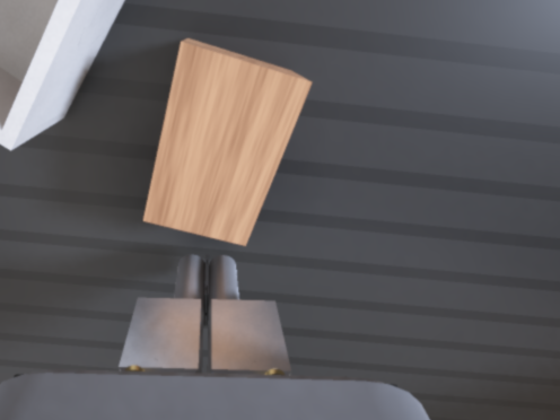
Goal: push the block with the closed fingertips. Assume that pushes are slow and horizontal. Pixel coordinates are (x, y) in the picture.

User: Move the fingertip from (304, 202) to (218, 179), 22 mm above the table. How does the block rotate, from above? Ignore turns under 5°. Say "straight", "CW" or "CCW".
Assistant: CW
